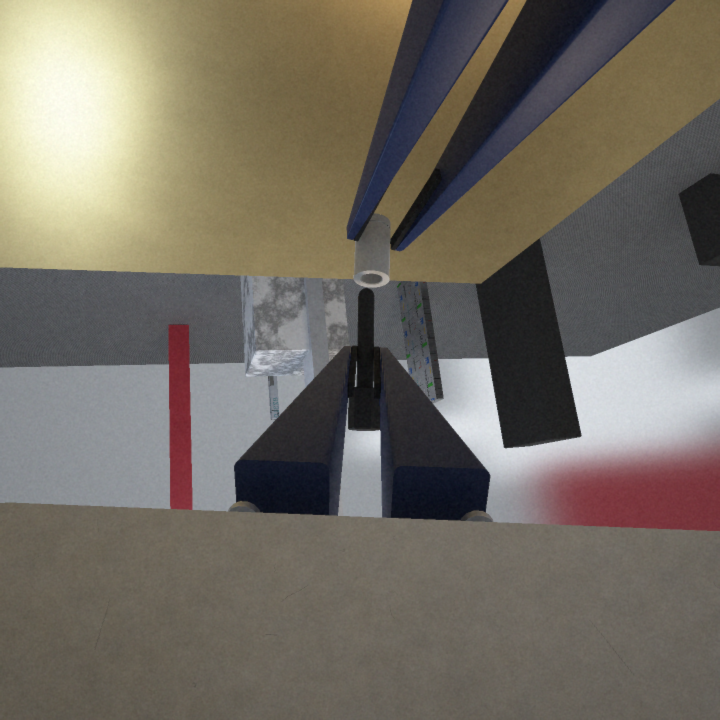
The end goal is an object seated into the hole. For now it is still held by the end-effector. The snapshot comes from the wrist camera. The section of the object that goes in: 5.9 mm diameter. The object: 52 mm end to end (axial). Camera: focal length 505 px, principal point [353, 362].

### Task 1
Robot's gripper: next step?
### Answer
Tilt the object's tail end 7° nearer to the camera, pivoting on its tip. Move the object 2 mm to the right and 2 mm nearer to the camera. Then push it straight in.
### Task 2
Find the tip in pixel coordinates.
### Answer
[366, 288]
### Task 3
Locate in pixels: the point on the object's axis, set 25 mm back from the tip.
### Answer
[365, 355]
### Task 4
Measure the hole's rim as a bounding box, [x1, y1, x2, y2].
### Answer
[360, 274, 382, 284]
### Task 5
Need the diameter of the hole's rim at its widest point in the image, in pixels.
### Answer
22
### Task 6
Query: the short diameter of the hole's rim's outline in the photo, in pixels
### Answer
10
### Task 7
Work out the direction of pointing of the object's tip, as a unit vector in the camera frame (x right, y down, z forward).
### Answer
[0.02, -0.98, 0.21]
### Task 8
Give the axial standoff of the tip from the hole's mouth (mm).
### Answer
3
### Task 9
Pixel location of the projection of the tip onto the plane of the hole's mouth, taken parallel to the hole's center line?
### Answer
[366, 282]
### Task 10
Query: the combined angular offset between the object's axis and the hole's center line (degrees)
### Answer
7
